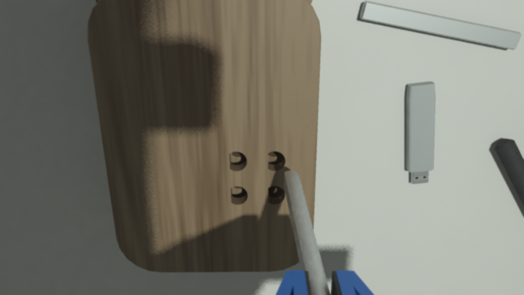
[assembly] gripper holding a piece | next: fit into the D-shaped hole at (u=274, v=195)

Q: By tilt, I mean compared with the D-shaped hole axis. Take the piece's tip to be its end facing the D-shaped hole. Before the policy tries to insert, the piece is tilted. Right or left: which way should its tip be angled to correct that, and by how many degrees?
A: Right, 4 degrees
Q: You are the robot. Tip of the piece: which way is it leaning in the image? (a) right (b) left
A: b
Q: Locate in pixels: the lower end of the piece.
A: (289, 178)
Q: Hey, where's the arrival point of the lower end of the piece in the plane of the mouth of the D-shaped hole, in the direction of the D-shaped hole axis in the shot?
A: (288, 166)
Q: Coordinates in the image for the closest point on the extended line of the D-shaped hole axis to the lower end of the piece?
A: (275, 208)
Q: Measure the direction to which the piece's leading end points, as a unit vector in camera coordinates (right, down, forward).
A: [-0.08, -0.50, 0.86]
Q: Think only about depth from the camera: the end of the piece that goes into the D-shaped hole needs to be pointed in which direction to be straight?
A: Away from the camera
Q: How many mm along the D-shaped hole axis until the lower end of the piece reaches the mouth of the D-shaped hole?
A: 11 mm
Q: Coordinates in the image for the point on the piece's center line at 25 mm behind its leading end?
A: (299, 220)
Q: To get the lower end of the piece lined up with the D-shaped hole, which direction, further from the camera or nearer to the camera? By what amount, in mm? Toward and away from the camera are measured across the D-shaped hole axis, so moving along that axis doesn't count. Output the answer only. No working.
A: 13 mm further
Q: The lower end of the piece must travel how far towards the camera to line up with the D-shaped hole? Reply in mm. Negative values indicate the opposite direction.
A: -13
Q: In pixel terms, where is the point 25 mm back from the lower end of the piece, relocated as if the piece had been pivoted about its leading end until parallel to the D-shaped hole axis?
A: (293, 211)
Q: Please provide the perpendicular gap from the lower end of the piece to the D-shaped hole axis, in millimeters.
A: 14
